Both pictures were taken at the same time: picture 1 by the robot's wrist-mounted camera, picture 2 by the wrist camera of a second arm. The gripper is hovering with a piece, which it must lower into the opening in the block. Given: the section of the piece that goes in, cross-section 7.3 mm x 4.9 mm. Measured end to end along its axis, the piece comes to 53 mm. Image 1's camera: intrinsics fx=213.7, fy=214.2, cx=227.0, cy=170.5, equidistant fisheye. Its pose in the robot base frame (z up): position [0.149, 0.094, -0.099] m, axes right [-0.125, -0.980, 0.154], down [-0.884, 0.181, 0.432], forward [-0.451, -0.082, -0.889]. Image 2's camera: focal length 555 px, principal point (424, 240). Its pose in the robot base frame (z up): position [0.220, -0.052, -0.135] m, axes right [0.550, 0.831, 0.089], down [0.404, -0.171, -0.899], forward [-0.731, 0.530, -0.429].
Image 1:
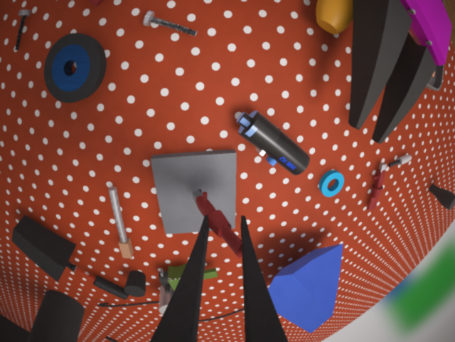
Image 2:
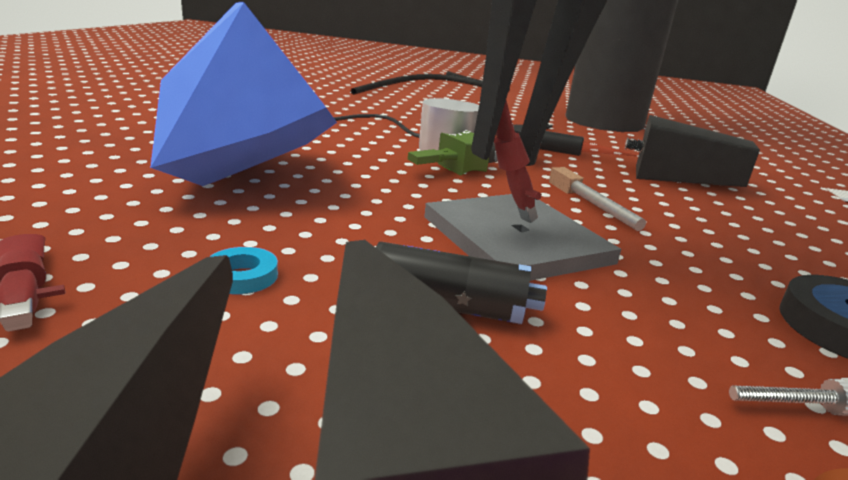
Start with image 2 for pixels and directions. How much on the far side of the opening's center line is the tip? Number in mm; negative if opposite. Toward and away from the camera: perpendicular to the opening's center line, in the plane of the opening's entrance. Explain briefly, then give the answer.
Image 2: tip at (530, 218), opening at (520, 228)
Image 1: tip at (195, 194), opening at (197, 194)
Let g be the gap along the axis, d the offset away from image 2's camera, and s the offset to the right in image 2
s ≈ 3.0 mm
In image 2 it looks 4.6 mm out along the axis: 0.92 g + 0.39 d = 4.6
In image 1 it looks -1.6 mm across the axis (right is positive): -0.63 d - 0.78 s = -1.6
Solving: g = 5.5 mm, d = -1.2 mm
Answer: -1.2

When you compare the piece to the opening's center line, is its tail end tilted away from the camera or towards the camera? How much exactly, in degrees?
10° towards

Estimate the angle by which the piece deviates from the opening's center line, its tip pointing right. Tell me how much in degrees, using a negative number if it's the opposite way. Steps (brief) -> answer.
Tip at (530, 218)
30 mm back along its center line: (510, 153)
If it were straight, that would be at (543, 147)
The difference has a component of 30.6 px left
At about 2.61 px/mm, that's 30.6 / 2.61 = 11.7 mm
Its tail end leans asin(11.7 / 30) = 23° that way, so its tip points right
Answer: 23
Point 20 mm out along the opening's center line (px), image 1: (199, 210)
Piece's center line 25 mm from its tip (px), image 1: (214, 218)
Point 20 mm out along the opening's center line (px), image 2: (529, 183)
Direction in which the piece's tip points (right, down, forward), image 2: [0.34, 0.82, 0.47]
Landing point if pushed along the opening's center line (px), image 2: (527, 230)
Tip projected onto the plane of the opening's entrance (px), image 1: (195, 190)
